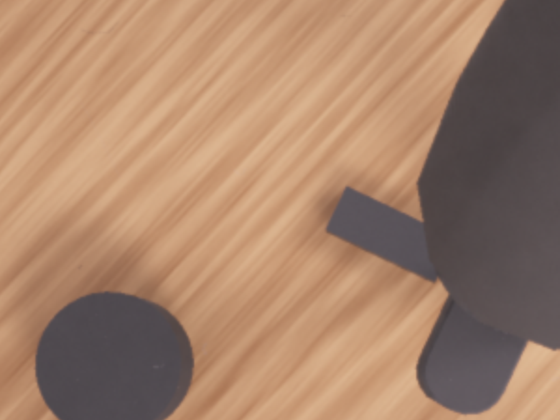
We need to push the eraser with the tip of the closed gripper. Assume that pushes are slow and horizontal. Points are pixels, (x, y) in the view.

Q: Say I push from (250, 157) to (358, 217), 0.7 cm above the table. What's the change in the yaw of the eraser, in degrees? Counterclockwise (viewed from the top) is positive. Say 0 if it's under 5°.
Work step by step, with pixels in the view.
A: In the view, it goes mostly right.
The center of mass is at (390, 235).
The push's line passes through the center of mass.
Pushing right, through the center of mass, slides it with almost no turn.
Answer: 0
